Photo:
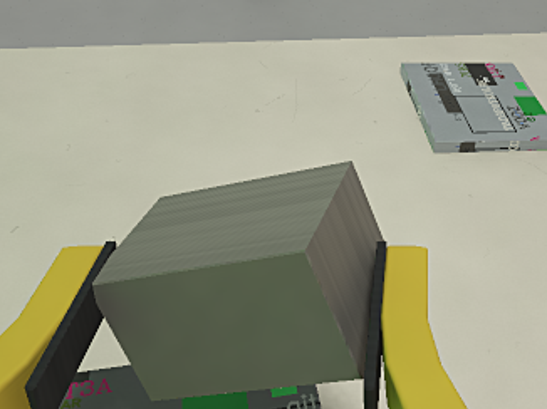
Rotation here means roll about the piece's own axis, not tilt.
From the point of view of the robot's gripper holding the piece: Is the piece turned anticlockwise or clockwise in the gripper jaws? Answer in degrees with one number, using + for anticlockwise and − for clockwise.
18
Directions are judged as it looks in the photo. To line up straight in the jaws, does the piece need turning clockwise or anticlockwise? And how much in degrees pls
18° clockwise
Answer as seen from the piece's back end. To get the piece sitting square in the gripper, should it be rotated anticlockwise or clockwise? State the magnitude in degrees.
18° clockwise
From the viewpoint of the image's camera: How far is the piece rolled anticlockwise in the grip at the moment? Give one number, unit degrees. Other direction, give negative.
18
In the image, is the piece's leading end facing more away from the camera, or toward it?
Away
